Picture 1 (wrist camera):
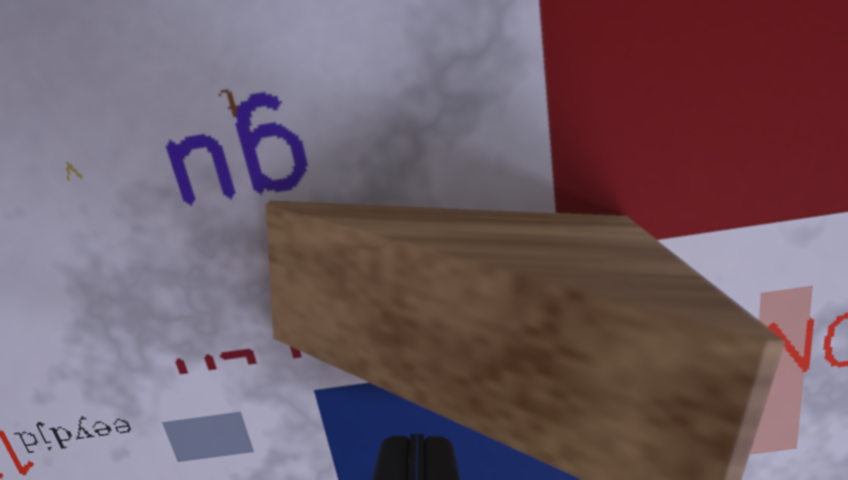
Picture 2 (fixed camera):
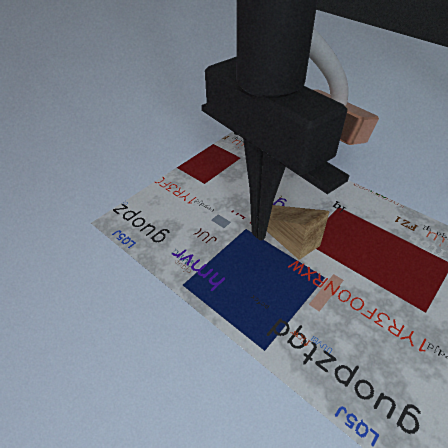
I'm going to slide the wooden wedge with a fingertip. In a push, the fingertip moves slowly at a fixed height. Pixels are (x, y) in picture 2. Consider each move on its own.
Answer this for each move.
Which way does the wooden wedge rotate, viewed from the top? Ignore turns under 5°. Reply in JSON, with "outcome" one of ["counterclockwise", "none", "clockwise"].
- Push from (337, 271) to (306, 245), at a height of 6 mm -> {"outcome": "none"}
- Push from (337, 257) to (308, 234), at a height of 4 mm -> {"outcome": "counterclockwise"}
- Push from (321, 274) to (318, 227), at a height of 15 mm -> {"outcome": "counterclockwise"}
